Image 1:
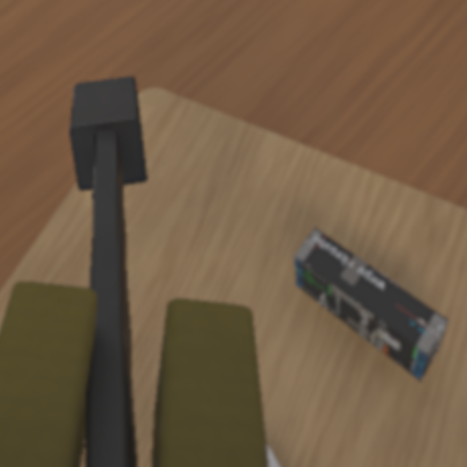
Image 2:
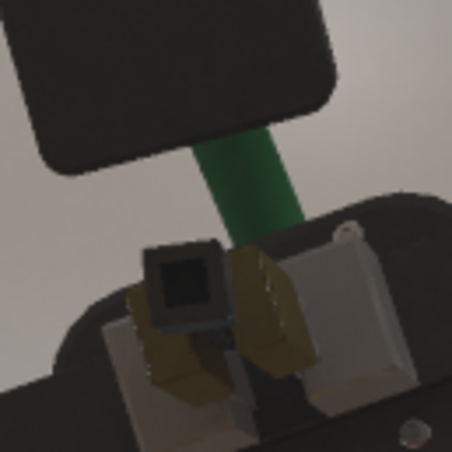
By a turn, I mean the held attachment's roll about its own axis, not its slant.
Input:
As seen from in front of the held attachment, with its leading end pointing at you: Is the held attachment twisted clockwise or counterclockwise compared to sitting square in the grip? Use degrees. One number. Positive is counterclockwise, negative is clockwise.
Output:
-12
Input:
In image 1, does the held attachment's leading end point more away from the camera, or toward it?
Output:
away
